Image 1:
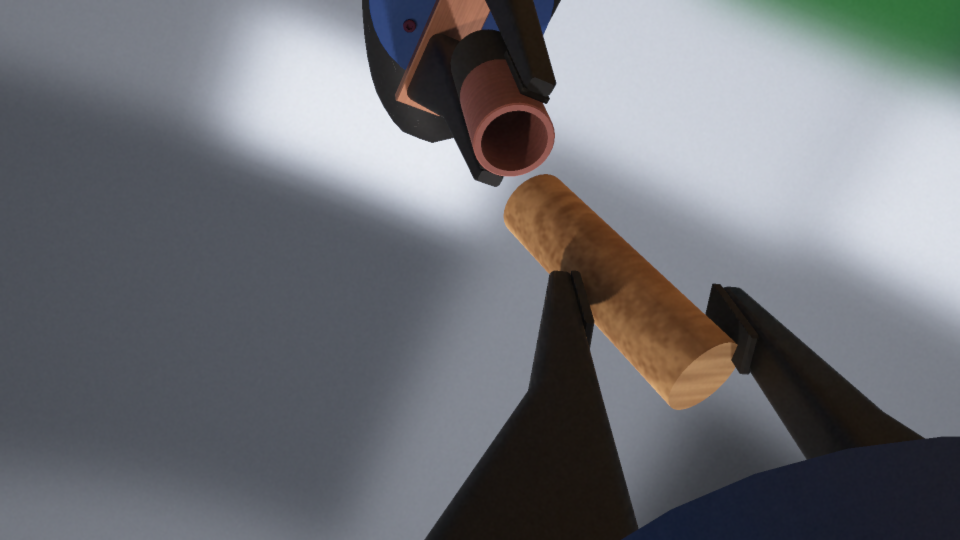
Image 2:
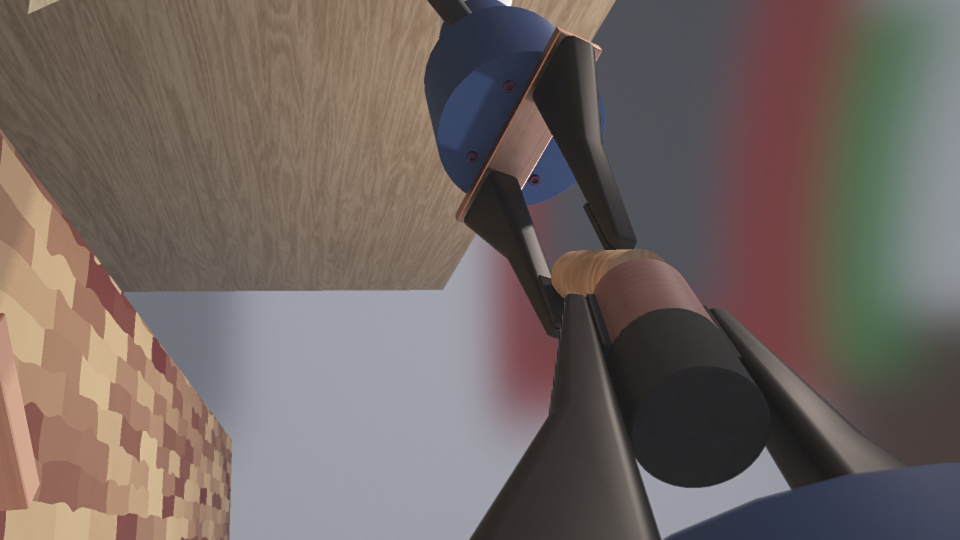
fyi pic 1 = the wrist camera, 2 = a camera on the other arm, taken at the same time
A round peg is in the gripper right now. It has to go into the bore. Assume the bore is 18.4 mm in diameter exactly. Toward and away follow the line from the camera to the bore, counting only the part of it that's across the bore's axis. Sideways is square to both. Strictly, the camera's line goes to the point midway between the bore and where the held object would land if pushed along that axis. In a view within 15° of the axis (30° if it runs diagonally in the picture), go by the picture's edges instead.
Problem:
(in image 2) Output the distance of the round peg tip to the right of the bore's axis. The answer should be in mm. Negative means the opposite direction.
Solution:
1.9
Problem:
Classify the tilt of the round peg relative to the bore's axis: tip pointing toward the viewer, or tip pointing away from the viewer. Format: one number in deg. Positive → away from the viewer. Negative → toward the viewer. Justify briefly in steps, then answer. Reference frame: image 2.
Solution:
Tip at (638, 283)
50 mm back along its center line: (586, 277)
If it were straight, that would be at (610, 227)
The difference has a component of 31.7 px away from the viewer
At about 2.92 px/mm, that's 31.7 / 2.92 = 10.9 mm
Its back end leans asin(10.9 / 50) = 13° that way, so its tip points toward the viewer
Final answer: -13
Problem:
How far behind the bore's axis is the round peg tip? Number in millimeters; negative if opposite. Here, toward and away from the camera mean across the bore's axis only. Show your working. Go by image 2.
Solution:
Image 2: tip at (638, 283), bore at (640, 304)
Image 1: tip at (534, 204), bore at (514, 141)
Let g be the gap along the axis, d the offset away from image 2's camera, and s the offset to the right in image 2
s ≈ 1.9 mm
In image 2 it looks 5.0 mm out along the axis: 0.42 g - 0.91 d + 0.01 s = 5.0
In image 1 it looks 16.4 mm out along the axis: 0.52 g + 0.84 d + 0.15 s = 16.4
Solving: g = 22.8 mm, d = 5.1 mm
Final answer: 5.1
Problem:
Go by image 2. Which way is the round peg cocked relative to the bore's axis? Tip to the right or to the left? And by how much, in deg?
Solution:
16° right
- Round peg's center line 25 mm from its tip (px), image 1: (592, 263)
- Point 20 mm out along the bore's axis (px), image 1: (529, 181)
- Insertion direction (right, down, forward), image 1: [-0.15, -0.63, 0.76]
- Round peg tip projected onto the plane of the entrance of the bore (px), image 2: (657, 319)
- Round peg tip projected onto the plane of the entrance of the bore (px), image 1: (517, 158)
